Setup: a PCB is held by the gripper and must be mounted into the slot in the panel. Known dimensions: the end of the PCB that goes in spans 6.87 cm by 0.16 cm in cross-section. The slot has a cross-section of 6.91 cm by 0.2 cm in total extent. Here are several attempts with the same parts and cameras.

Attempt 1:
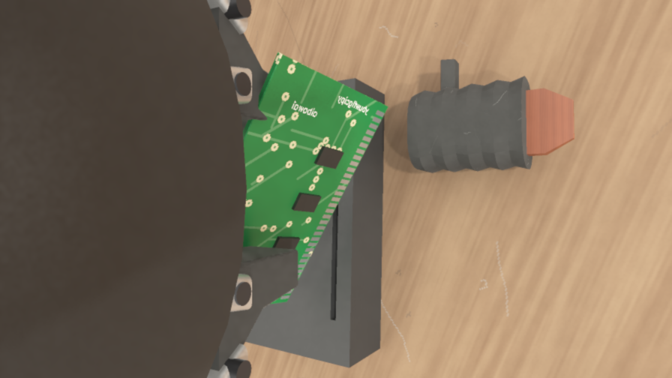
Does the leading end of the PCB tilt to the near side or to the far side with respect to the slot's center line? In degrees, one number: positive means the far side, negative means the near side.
-6.8
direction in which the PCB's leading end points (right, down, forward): [0.62, 0.11, 0.78]

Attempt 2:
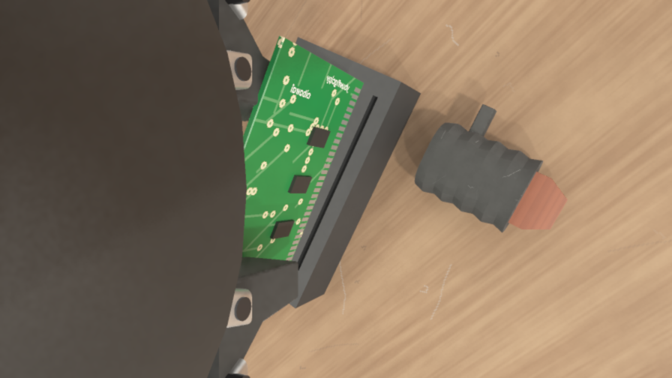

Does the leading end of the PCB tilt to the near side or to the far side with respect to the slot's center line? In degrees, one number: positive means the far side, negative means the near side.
1.4
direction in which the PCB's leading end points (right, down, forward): [0.45, 0.00, 0.89]

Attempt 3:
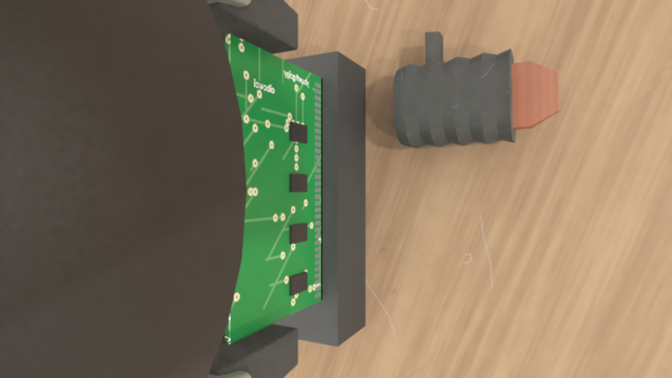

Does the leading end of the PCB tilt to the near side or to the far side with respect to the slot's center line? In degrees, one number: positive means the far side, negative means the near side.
0.0
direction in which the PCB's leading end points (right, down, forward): [0.45, 0.00, 0.89]

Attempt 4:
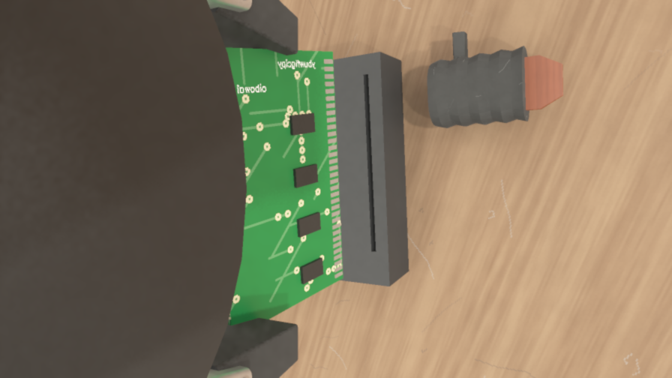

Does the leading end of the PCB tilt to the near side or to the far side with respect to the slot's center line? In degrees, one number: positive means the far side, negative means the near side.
-12.9
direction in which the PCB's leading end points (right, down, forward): [0.66, -0.21, 0.72]

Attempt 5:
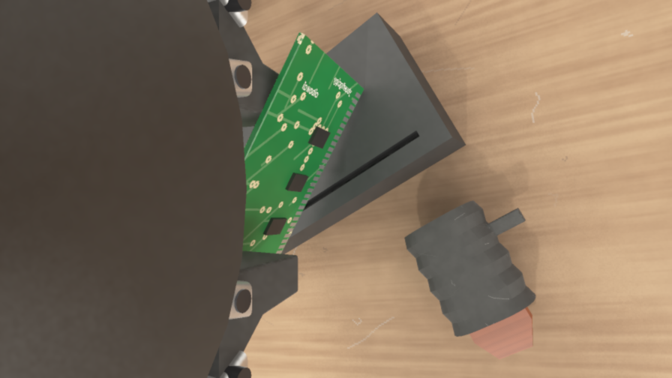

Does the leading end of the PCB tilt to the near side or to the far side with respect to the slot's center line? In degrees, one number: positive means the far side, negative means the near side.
5.7
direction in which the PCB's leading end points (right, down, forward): [0.36, 0.05, 0.93]

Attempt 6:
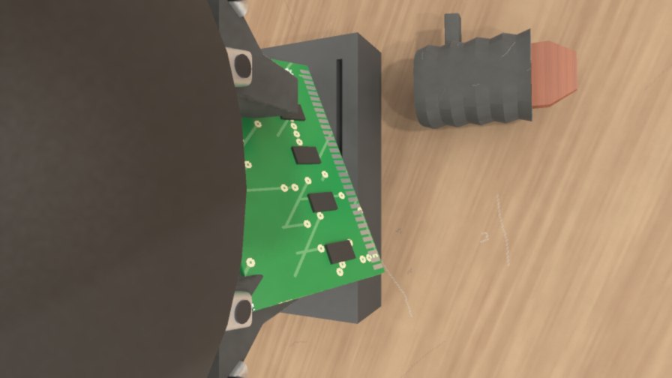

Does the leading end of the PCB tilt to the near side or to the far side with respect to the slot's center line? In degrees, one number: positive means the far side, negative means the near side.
-20.3
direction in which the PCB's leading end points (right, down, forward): [0.72, -0.05, 0.69]

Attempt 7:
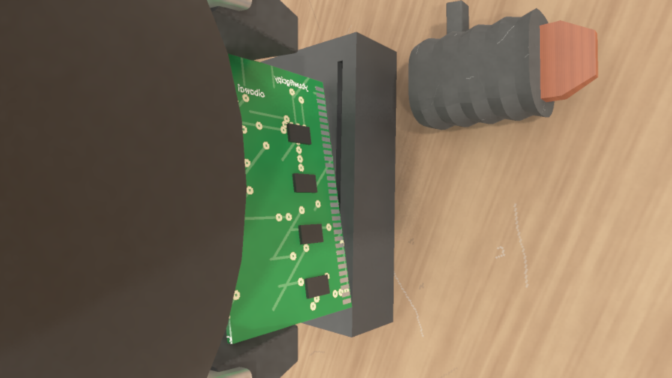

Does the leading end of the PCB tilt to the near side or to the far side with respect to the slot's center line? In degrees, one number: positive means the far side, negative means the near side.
0.8
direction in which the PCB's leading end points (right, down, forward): [0.64, 0.02, 0.77]

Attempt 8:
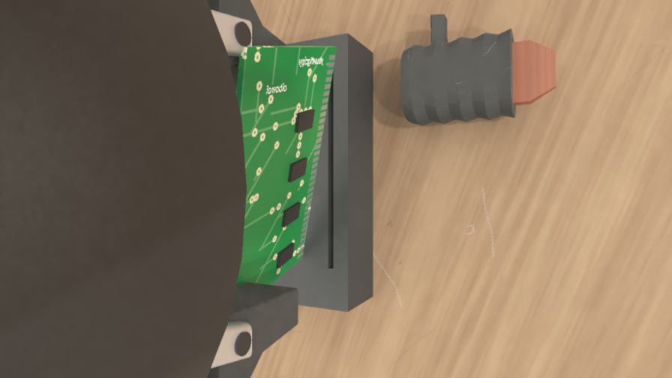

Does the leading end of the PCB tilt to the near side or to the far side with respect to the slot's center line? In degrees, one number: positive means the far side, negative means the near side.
3.2
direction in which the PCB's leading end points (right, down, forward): [0.41, -0.29, 0.86]
